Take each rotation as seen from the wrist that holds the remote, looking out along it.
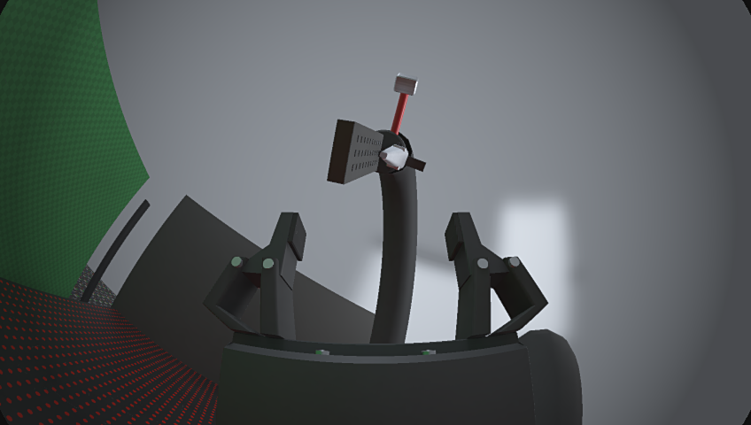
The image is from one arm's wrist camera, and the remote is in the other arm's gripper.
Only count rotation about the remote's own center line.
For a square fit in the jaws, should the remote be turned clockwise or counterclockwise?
counterclockwise

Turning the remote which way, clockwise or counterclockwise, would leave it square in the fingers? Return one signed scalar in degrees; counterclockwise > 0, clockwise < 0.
+9
